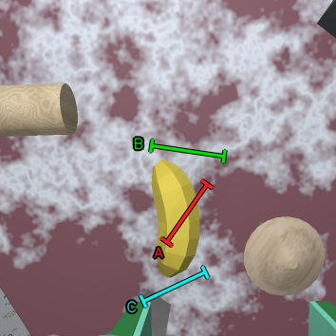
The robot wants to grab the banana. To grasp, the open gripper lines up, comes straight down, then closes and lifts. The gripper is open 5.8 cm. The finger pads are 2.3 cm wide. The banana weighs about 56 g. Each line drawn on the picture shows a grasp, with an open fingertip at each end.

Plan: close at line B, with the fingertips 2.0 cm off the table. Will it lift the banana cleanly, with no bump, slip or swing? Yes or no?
No
